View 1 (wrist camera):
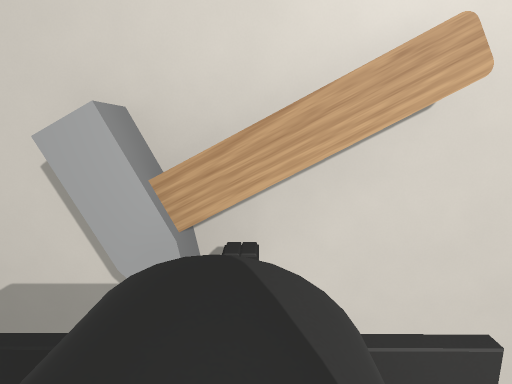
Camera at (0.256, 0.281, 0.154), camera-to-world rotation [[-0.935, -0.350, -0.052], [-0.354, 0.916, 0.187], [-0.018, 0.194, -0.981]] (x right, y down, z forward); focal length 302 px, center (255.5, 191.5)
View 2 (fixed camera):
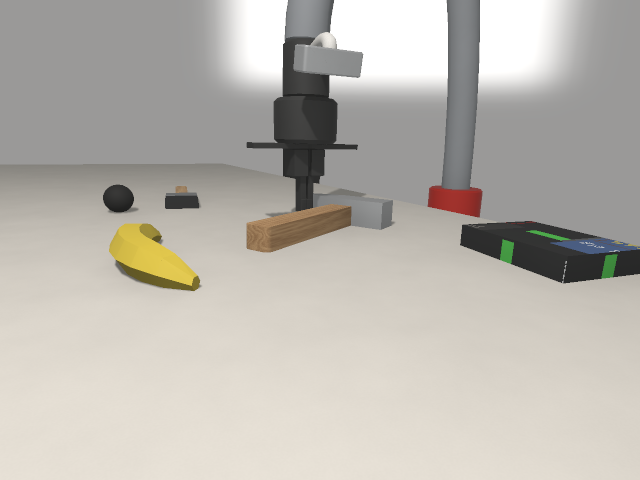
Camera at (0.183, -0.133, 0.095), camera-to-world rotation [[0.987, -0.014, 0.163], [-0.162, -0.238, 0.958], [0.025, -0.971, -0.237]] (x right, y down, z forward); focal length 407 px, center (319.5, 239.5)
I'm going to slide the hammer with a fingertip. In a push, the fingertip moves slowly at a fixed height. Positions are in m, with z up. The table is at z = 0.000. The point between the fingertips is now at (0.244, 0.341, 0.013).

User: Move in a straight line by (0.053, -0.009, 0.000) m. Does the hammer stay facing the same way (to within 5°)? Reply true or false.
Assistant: true

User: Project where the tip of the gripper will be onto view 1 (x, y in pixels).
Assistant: (144, 202)

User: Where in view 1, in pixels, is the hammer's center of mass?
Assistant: (150, 203)

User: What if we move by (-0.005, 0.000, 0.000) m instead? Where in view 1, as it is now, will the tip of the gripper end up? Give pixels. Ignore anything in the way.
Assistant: (252, 259)

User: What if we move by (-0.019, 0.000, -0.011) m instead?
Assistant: (276, 259)

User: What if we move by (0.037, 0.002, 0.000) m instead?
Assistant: (170, 234)
